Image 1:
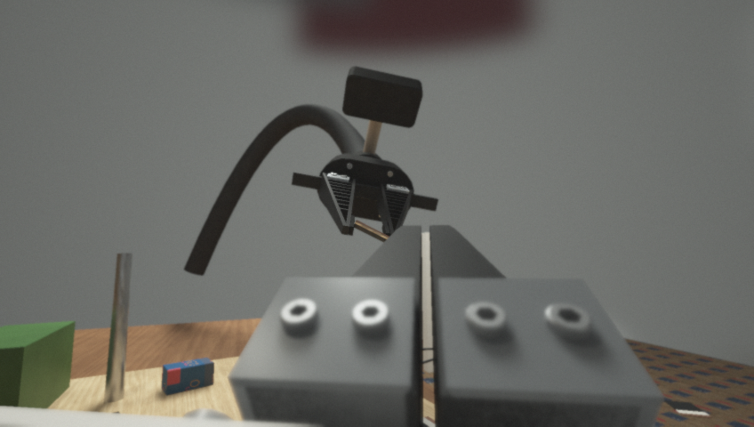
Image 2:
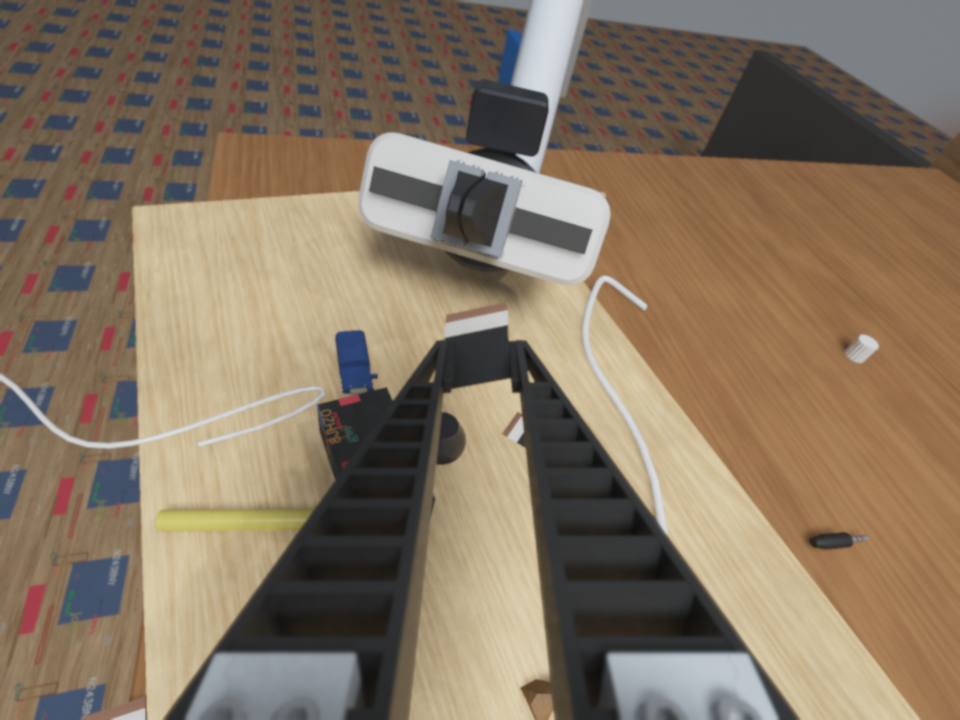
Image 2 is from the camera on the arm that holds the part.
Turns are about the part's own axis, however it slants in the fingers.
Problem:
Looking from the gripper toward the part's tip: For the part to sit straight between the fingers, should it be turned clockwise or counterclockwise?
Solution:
Clockwise

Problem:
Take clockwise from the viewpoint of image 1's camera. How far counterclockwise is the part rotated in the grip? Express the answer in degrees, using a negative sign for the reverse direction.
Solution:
-17

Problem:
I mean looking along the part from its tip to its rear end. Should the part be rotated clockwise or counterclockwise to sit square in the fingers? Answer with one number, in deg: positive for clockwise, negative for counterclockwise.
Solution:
-17

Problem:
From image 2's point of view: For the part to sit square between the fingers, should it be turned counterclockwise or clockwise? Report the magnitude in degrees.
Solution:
Clockwise, 17 deg
